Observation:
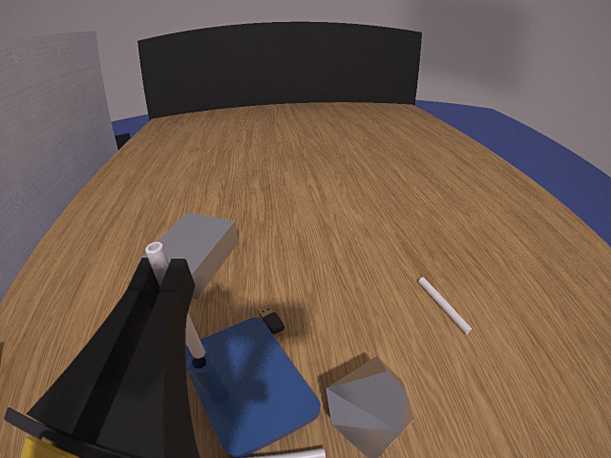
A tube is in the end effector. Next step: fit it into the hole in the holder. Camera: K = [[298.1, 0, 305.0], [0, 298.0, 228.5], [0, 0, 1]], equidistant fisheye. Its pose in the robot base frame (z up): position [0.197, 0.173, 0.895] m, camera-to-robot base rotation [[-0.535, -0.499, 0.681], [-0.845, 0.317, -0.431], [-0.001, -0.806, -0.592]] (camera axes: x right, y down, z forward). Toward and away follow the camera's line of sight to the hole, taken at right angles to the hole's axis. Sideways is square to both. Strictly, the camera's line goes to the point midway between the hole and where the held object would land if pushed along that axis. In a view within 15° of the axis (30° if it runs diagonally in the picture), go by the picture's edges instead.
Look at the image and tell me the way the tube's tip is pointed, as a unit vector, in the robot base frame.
[-0.06, 0.02, -1.00]

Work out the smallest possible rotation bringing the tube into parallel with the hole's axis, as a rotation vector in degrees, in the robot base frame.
[-1, -4, 0]

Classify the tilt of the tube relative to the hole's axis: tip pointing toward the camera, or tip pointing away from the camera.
toward

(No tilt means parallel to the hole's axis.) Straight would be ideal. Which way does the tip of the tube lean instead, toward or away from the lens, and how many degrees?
Toward the lens, 3.5°

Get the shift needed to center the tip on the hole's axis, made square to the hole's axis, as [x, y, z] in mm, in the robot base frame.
[-1.1, 2.4, 0.0]

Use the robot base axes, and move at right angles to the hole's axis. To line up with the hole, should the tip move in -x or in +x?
-x

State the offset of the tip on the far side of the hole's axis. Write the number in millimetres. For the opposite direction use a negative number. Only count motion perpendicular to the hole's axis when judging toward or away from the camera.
+1
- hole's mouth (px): (199,362)
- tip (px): (198,352)
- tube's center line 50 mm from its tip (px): (171,292)
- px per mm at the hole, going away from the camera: 1.4
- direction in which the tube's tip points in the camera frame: [0.02, 0.84, 0.54]
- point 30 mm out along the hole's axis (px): (184,334)
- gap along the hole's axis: 8 mm
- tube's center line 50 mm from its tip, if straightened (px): (171,297)
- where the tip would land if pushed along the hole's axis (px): (202,359)
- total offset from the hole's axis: 3 mm
